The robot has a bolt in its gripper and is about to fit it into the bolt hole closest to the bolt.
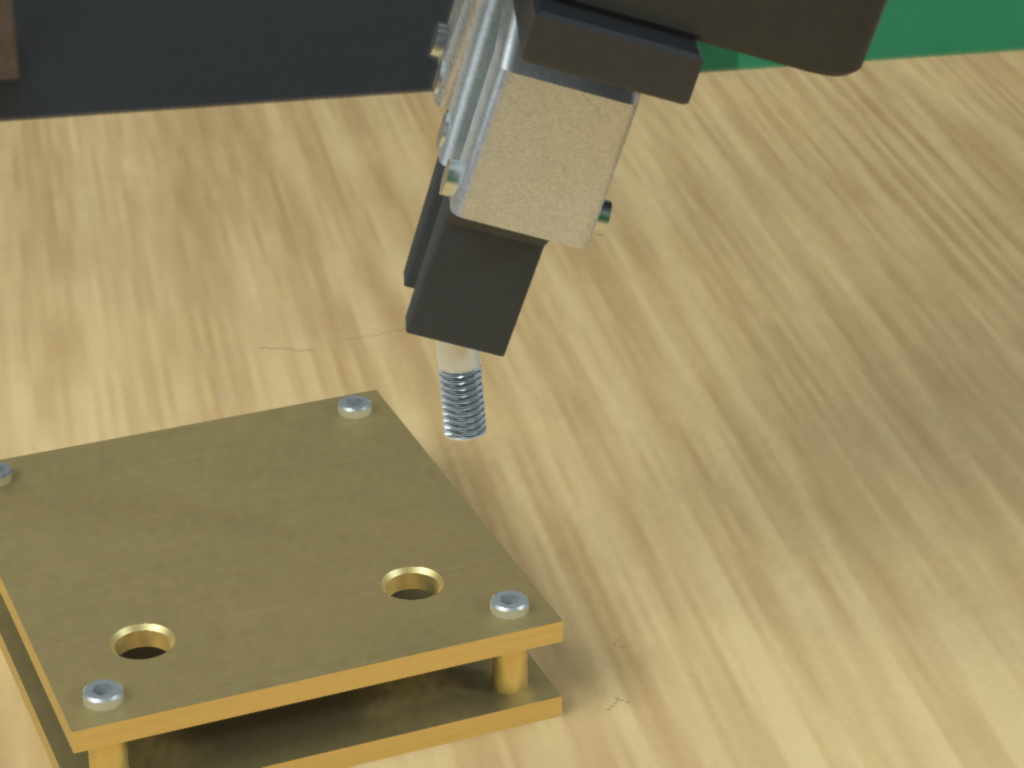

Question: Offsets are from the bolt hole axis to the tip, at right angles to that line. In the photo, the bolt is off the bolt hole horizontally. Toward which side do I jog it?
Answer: The left side
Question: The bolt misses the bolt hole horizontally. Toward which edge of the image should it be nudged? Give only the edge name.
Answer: left
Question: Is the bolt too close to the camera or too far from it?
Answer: Too far
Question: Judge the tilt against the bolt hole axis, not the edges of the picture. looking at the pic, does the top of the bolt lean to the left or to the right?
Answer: left
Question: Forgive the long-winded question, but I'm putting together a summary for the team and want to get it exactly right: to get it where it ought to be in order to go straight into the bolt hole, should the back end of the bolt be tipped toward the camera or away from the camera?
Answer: Toward
